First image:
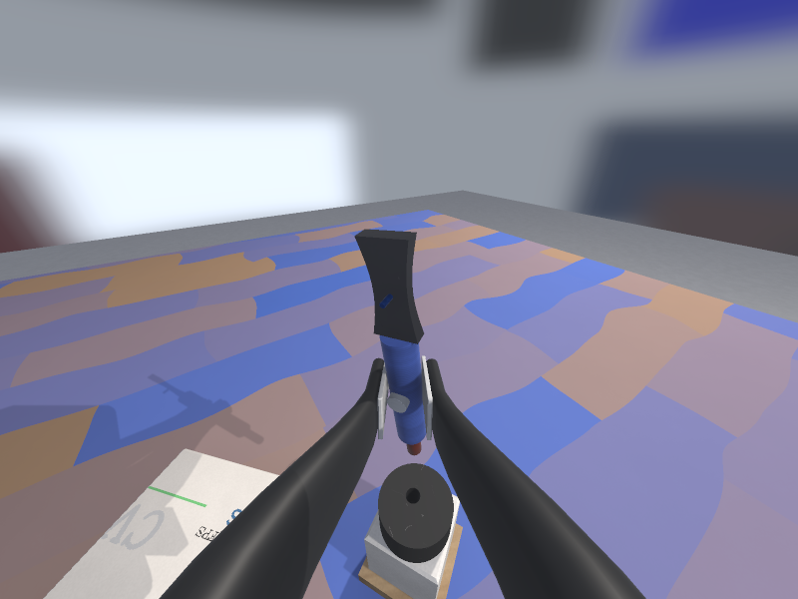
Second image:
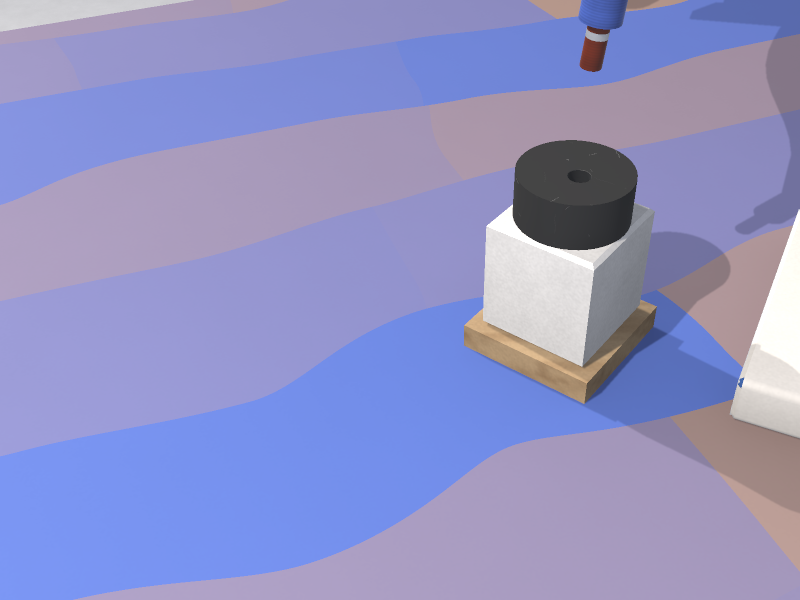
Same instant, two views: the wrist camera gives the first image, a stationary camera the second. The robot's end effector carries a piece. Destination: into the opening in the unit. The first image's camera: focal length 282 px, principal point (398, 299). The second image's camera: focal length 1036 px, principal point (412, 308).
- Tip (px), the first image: (414, 448)
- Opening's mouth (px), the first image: (412, 495)
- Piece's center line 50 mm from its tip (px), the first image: (397, 327)
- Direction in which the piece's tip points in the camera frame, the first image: [0.10, 0.84, 0.54]
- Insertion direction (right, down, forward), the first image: [0.01, 0.86, 0.51]
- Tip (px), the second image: (590, 66)
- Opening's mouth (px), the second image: (579, 176)
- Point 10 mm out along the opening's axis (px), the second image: (583, 136)
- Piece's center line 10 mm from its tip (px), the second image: (600, 20)
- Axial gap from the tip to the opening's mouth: 27 mm
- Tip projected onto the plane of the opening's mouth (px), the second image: (578, 178)
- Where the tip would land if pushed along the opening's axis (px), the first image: (412, 492)
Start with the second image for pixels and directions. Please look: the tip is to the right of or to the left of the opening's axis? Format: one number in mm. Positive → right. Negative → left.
0
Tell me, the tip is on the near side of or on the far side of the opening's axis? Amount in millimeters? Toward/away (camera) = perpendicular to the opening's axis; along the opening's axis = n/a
Near side, 1 mm
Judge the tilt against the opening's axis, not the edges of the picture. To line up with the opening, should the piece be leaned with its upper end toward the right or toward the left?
Its upper end should be leaned toward the left.
